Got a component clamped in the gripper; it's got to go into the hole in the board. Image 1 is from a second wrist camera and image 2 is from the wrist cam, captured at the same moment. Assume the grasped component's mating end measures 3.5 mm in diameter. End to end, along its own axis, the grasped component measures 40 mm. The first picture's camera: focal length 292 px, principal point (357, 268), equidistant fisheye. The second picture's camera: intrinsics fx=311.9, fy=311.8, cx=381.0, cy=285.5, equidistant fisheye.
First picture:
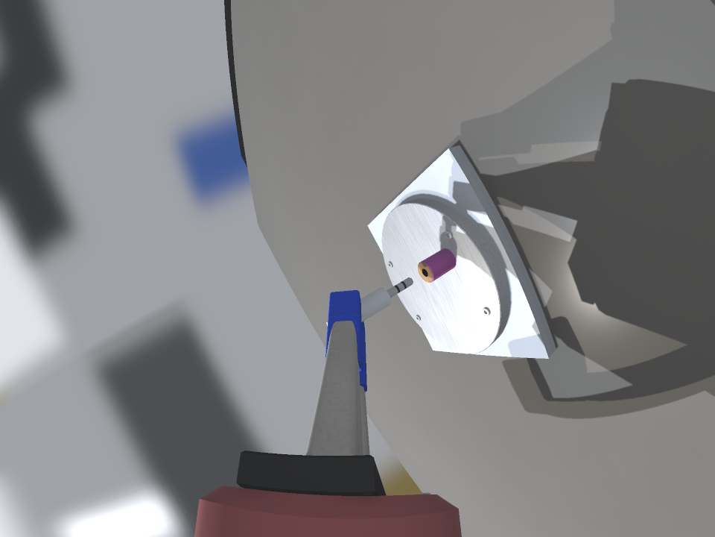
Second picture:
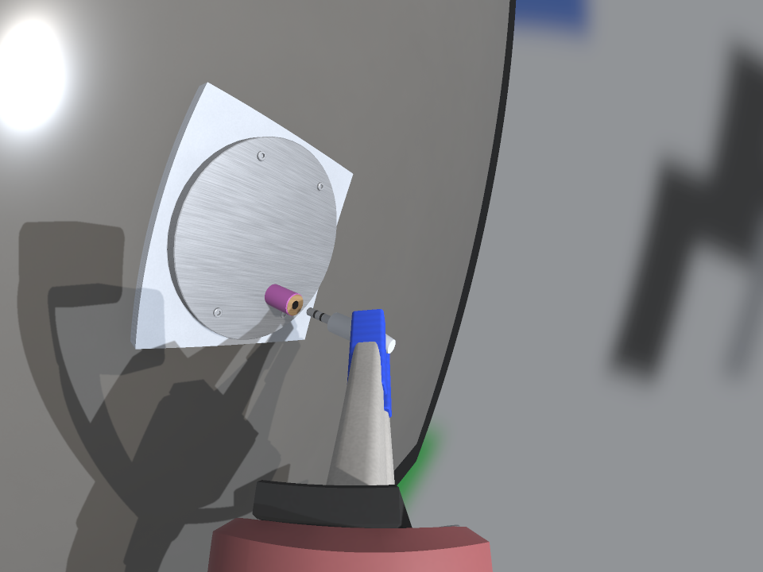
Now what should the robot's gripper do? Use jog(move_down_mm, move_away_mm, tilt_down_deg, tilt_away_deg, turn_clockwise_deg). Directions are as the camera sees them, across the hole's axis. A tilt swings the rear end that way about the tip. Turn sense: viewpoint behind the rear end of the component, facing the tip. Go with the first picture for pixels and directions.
jog(0.2, 0.0, 0, -1, 0)
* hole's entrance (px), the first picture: (425, 272)
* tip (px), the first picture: (411, 280)
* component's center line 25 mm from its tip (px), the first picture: (363, 309)
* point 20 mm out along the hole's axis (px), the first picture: (389, 294)
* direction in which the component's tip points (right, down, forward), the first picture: [0.83, -0.44, 0.35]
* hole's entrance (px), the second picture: (295, 305)
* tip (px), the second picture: (308, 310)
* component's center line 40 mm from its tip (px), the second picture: (391, 346)
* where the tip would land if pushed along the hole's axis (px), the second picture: (295, 304)
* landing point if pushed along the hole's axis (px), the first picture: (424, 272)
